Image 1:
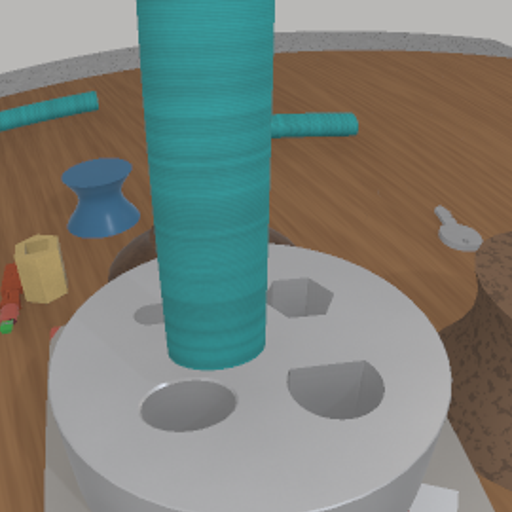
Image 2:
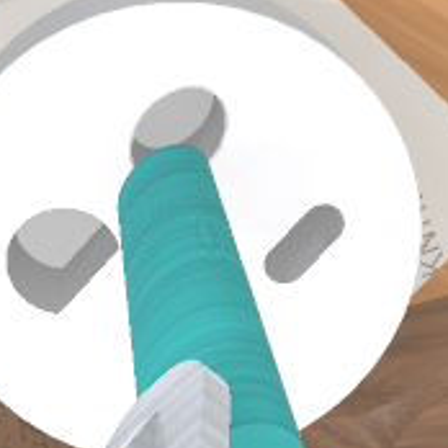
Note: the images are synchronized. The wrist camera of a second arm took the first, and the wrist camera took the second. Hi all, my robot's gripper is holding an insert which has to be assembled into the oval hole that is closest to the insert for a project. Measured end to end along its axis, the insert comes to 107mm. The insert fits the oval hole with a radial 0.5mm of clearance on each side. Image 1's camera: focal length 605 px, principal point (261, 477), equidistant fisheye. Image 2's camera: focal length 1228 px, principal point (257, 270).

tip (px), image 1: (216, 346)
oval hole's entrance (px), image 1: (188, 403)
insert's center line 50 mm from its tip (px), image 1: (208, 125)
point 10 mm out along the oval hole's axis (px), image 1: (184, 371)
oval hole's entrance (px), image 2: (178, 137)
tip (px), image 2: (164, 191)
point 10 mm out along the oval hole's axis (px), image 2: (182, 151)
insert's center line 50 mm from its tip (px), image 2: (186, 296)
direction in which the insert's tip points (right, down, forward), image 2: [-0.14, -0.39, 0.91]
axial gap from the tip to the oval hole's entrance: 14.6 mm
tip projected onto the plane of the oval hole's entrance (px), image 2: (160, 169)
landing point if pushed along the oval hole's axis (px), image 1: (218, 393)

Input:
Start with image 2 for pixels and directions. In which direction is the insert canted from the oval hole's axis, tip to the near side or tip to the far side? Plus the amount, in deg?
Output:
near side, 1°

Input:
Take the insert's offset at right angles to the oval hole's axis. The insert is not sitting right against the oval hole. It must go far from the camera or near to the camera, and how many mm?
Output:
Near to the camera, by 5.9 mm.

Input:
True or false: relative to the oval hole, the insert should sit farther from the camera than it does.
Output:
False

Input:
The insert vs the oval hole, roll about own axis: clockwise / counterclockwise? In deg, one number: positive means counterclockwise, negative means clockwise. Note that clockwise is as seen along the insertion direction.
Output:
1

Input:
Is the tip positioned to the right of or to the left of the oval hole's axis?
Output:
left

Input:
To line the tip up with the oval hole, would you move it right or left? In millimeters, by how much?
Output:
right, 5.0 mm
